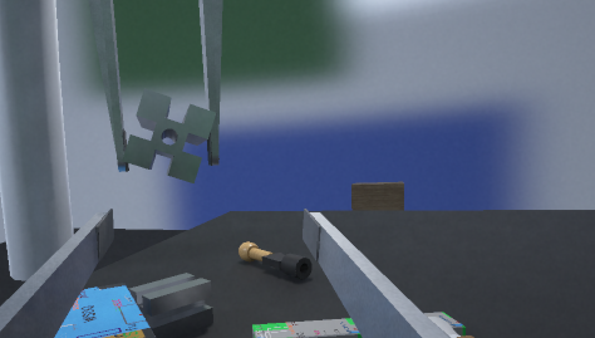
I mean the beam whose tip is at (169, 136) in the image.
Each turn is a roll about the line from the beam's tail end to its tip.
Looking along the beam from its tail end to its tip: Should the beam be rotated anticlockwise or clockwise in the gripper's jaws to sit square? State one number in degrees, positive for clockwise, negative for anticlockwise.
22
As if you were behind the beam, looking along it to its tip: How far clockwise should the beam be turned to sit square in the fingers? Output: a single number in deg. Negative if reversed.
22
